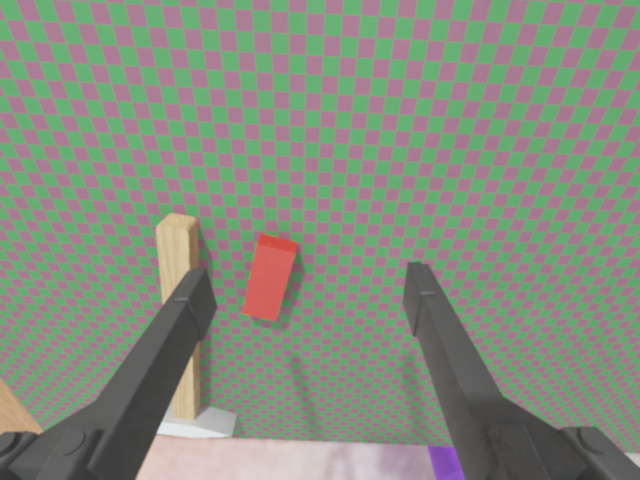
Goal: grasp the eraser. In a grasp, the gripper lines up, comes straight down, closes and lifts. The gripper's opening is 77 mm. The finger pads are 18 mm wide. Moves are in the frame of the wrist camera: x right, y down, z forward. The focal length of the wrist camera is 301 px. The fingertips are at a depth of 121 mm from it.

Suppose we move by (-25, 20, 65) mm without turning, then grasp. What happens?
The fingers miss it, and close on air.

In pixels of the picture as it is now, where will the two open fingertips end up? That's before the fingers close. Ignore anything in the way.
(209, 304) and (333, 301)

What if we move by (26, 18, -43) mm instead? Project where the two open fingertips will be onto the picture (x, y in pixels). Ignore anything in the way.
(252, 384) and (553, 379)

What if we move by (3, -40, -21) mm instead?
(201, 179) and (432, 170)
